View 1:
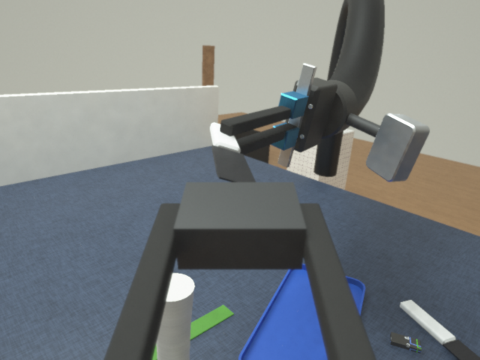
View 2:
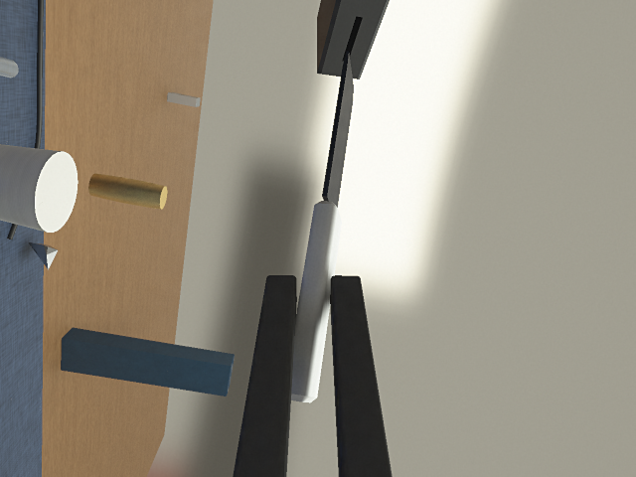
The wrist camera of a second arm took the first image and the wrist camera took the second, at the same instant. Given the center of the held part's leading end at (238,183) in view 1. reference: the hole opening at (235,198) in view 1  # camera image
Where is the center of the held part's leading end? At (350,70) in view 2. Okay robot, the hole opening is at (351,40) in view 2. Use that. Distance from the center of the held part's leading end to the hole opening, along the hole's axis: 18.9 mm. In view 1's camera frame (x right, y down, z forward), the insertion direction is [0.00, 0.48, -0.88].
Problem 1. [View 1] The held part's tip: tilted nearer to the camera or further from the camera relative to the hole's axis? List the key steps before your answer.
Tip at (238,183)
50 mm back along its center line: (229,156)
If it were straight, that would be at (238,147)
The difference has a component of 8.4 px further from the camera
At about 1.32 px/mm, that's 8.4 / 1.32 = 6.4 mm
Its rear end leans asin(6.4 / 50) = 7° that way, so its tip points nearer to the camera
Answer: nearer
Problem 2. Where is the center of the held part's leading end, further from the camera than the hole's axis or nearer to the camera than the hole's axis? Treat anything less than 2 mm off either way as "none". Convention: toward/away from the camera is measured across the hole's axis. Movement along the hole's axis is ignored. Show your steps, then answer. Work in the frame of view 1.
View 1: tip at (238,183), hole at (235,198)
View 2: tip at (350,70), hole at (351,40)
Let g be the gap along the axis, d the offset away from view 1's camera, and s the offset to the right in view 1
s ≈ 1.3 mm
In view 1 it looks 8.6 mm out along the axis: 0.52 g - 0.85 d + 0.01 s = 8.6
In view 2 it looks -1.1 mm across the axis (right is positive): -0.96 d + 0.27 s = -1.1
Solving: g = 19.0 mm, d = 1.5 mm
Answer: none
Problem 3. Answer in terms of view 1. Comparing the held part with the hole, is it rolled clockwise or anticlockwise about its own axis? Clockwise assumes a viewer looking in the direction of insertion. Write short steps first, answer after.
Across its tip, its midline runs from (219,177) to (256,188)
Matched to the hole, that would run from (218,184) to (257,182)
So it's rolled about 20° anticlockwise
Answer: anticlockwise
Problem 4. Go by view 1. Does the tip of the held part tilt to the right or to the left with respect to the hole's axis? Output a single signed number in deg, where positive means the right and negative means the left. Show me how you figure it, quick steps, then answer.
Tip at (238,183)
50 mm back along its center line: (229,156)
If it were straight, that would be at (238,147)
The difference has a component of 8.9 px to the left
At about 1.45 px/mm, that's 8.9 / 1.45 = 6.1 mm
Its rear end leans asin(6.1 / 50) = 7° that way, so its tip points to the right
Answer: 7
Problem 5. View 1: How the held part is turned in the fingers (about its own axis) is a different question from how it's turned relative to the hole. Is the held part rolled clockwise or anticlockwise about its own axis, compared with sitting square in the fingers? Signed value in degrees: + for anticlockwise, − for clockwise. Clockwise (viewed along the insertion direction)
10
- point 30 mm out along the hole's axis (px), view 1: (236,171)
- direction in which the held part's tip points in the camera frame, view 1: [0.13, 0.36, -0.92]
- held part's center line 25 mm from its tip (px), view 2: (342,120)
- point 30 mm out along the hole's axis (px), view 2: (353,93)
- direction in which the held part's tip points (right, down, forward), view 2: [0.15, -0.94, 0.32]
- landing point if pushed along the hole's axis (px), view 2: (349,37)
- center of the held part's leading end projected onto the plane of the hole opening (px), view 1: (237,200)
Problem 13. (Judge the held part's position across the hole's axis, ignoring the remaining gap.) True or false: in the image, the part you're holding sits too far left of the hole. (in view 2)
True
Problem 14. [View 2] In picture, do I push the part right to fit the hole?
Yes
